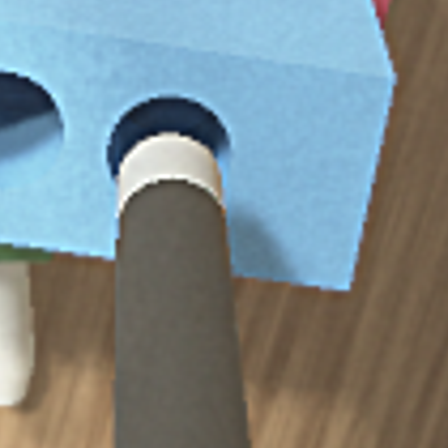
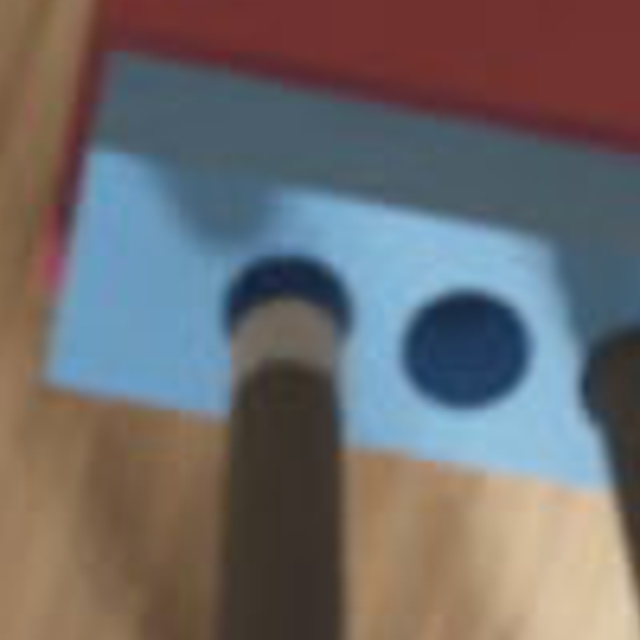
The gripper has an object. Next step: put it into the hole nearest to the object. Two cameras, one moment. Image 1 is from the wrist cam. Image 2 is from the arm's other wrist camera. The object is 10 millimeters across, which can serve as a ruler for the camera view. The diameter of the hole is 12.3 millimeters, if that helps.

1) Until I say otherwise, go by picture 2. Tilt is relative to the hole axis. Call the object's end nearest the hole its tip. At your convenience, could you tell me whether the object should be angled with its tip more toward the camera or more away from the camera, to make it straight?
Away
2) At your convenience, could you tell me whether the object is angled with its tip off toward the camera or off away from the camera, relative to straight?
Toward
